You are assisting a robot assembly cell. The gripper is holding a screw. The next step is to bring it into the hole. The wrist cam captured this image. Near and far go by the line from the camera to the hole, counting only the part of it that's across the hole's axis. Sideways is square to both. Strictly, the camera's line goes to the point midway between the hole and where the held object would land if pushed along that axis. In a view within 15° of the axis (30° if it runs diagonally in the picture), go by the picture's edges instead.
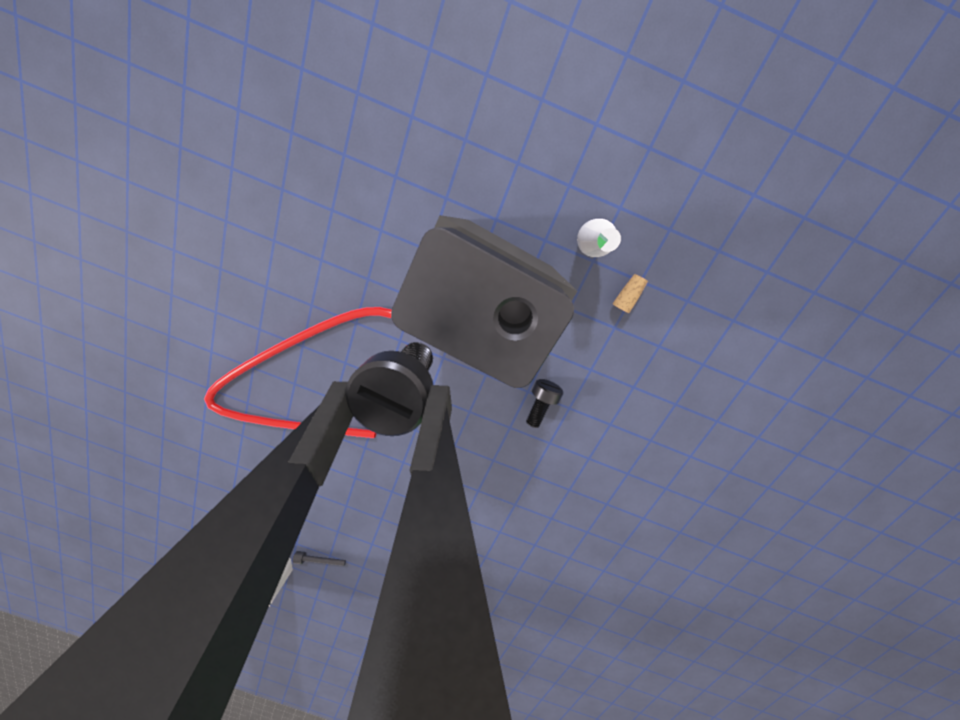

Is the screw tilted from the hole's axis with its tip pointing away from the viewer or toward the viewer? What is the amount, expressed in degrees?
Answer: 0°
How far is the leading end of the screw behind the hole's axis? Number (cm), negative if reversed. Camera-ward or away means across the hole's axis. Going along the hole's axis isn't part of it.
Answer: 2.30
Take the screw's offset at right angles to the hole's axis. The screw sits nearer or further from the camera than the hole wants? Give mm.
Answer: Further, 23.0 mm.
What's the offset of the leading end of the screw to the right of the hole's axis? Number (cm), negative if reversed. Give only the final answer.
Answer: -2.86
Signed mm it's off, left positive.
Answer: 28.6 mm
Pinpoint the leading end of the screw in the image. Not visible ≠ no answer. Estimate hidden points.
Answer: (417, 356)
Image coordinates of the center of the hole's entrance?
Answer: (515, 319)
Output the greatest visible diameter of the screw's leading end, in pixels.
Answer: 32
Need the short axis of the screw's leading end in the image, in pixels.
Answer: 29
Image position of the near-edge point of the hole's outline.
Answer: (522, 302)
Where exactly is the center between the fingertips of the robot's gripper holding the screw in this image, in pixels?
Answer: (393, 394)
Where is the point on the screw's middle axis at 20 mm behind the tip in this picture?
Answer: (402, 378)
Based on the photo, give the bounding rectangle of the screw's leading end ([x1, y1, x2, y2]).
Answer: [402, 341, 433, 371]
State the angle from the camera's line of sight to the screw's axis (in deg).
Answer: 25
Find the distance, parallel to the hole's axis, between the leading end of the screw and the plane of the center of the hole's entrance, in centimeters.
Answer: Hard to tell from nearly end-on: probably 0.40 to 1.90 cm. A side view would help.
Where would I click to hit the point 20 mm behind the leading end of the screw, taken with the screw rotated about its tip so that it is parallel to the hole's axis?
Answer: (401, 378)
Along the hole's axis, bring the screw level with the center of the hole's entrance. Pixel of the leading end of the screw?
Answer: (427, 343)
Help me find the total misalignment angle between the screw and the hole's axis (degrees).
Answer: 0
